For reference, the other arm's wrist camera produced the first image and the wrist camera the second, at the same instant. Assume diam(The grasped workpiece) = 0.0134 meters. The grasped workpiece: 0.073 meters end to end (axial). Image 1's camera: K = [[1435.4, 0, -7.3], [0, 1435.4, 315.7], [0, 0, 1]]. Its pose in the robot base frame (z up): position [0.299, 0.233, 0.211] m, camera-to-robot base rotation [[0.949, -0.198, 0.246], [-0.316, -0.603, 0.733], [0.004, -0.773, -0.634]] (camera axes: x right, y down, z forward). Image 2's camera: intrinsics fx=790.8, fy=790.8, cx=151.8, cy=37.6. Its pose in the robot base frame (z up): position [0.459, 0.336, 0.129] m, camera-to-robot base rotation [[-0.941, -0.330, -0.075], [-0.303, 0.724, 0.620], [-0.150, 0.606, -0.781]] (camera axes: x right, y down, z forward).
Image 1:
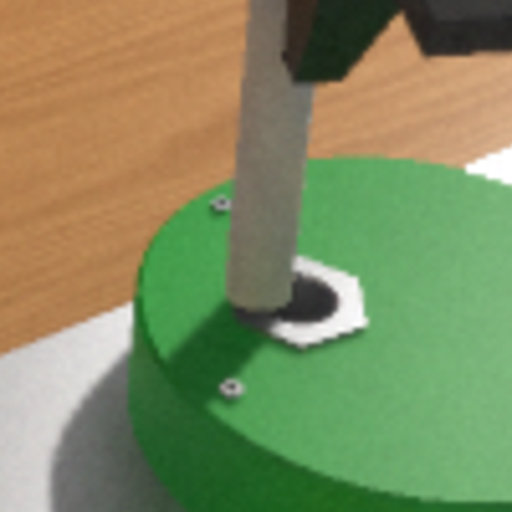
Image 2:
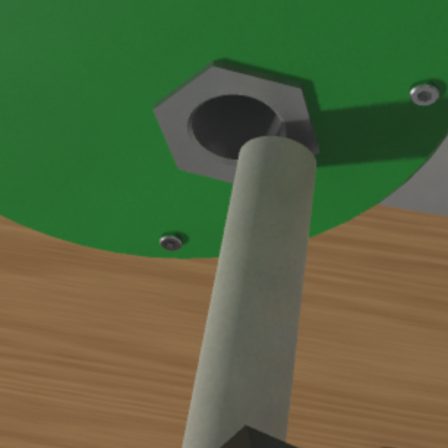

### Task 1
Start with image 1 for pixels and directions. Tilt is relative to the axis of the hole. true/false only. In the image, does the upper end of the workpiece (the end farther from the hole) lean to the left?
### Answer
true
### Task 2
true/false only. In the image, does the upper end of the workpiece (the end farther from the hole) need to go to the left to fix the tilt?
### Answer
false
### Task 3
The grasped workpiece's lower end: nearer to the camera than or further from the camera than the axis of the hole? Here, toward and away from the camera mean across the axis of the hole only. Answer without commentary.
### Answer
Nearer
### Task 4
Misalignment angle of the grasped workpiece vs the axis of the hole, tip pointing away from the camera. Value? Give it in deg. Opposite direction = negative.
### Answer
-8
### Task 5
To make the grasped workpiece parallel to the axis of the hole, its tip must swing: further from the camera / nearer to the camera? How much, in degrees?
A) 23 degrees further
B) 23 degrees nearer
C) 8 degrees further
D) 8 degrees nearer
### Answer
C
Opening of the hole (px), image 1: (297, 297)
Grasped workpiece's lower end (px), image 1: (257, 293)
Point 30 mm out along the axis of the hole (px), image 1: (318, 173)
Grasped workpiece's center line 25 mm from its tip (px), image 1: (268, 180)
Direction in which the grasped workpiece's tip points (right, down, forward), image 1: [0.01, 0.86, 0.51]
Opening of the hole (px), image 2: (236, 131)
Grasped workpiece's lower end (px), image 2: (277, 160)
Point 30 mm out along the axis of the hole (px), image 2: (222, 275)
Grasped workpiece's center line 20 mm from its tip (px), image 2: (262, 262)
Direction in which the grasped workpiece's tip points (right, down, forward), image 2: [0.23, -0.69, 0.68]
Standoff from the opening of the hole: 2.1 mm
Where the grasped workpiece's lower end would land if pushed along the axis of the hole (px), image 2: (277, 151)
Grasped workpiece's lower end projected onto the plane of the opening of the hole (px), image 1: (256, 301)
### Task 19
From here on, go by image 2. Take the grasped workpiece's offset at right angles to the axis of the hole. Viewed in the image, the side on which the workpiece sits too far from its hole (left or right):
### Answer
Right
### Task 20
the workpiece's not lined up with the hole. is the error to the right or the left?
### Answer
to the right
